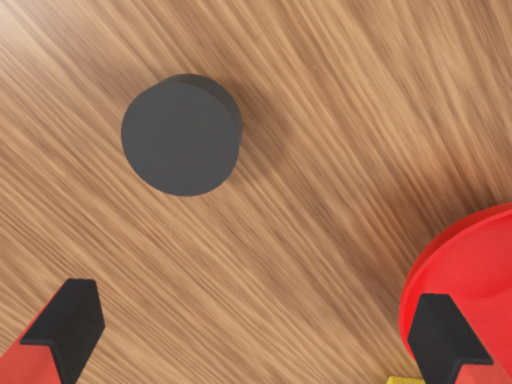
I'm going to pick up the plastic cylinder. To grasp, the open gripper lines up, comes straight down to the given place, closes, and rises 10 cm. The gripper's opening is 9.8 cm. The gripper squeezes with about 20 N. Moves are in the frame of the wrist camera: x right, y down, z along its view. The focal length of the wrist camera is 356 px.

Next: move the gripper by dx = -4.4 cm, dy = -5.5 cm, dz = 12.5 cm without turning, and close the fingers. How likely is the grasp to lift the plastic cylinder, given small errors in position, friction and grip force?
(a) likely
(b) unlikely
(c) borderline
c

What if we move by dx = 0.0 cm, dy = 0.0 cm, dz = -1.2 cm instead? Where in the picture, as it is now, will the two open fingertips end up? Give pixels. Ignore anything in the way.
[83, 317] and [431, 332]

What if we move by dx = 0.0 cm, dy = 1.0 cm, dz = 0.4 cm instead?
[106, 330] and [407, 343]

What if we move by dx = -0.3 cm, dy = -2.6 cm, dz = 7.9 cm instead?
[160, 209] and [342, 216]

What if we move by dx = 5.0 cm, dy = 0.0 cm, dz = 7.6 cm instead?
[258, 259] and [444, 266]
